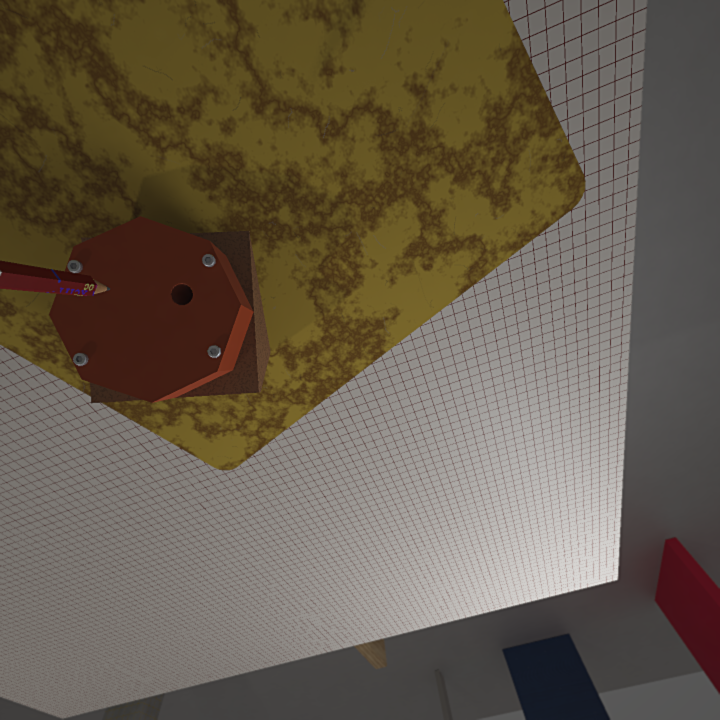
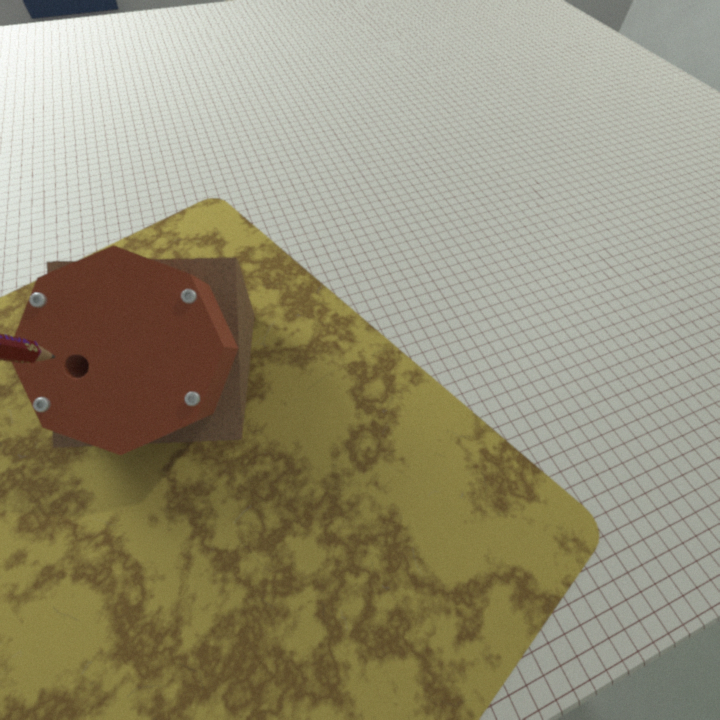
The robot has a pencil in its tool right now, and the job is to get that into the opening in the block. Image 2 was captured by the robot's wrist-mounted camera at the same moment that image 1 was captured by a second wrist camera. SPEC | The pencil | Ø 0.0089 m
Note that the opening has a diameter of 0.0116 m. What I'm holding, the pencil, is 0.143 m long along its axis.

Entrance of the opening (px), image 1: [181, 294]
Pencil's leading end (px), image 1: [109, 288]
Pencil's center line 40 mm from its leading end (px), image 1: [30, 278]
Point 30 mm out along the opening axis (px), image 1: [153, 282]
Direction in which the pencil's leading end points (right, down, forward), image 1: [-0.03, -0.11, 0.99]
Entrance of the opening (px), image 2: [76, 366]
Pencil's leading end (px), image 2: [54, 357]
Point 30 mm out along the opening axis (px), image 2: [29, 367]
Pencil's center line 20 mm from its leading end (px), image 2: [16, 350]
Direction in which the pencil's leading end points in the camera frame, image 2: [-0.08, 0.11, 0.99]
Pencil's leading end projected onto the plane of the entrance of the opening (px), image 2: [108, 357]
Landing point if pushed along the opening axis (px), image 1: [153, 302]

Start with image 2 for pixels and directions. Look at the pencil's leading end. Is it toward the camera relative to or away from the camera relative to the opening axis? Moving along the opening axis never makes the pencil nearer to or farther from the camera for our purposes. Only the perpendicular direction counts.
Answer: Toward

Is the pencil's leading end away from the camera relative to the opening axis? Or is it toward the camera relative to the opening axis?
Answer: Toward

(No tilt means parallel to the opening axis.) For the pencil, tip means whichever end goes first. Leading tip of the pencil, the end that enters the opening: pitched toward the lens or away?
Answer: Away

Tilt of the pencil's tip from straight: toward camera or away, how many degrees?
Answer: Away, 2°

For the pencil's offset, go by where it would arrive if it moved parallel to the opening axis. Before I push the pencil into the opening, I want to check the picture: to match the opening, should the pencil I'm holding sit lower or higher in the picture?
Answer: lower

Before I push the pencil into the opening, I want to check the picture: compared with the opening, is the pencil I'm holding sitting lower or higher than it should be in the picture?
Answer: higher

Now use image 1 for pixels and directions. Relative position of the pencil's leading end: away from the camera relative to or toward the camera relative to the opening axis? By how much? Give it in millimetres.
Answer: Away, 13 mm

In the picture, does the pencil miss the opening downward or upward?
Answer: It misses downward in the picture.

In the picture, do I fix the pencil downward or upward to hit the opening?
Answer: Fix it upward in the picture.
